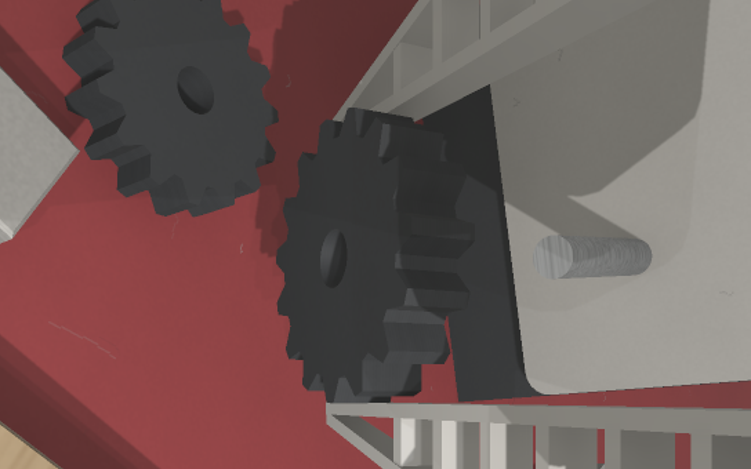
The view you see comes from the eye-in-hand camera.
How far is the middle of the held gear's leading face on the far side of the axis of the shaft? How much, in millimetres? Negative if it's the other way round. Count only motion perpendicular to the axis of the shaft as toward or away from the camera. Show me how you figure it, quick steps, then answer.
Leading end at (390, 263), shaft at (552, 257)
Gap along the axis ≈ 39.9 mm
Pushed straight on, it lands at (528, 261)
Its miss has a component of 23.7 px away from the camera
Scale that way ≈ 5.45 px/mm
Offset = 23.7 / 5.45 = 4.3 mm
Answer: 4.3
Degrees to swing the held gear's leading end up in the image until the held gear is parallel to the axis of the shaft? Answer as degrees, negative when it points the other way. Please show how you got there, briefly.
Leading end at (390, 263)
10 mm back along its center line: (323, 258)
If it were straight, that would be at (342, 263)
The difference has a component of 6.1 px up in the image
At about 7.91 px/mm, that's 6.1 / 7.91 = 0.8 mm
Its rear end leans asin(0.8 / 10) = 5° that way, so its leading end points down in the image
Answer: 5
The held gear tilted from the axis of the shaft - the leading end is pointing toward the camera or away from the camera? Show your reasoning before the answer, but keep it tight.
Leading end at (390, 263)
10 mm back along its center line: (323, 258)
If it were straight, that would be at (342, 263)
The difference has a component of 23.1 px away from the camera
At about 5.97 px/mm, that's 23.1 / 5.97 = 3.9 mm
Its rear end leans asin(3.9 / 10) = 23° that way, so its leading end points toward the camera
Answer: toward
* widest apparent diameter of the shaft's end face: 44 px
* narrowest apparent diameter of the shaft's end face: 40 px
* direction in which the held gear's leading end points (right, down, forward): [0.89, 0.00, 0.46]
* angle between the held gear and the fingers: 90°
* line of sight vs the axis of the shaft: 26°
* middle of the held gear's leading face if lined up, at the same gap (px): (416, 257)
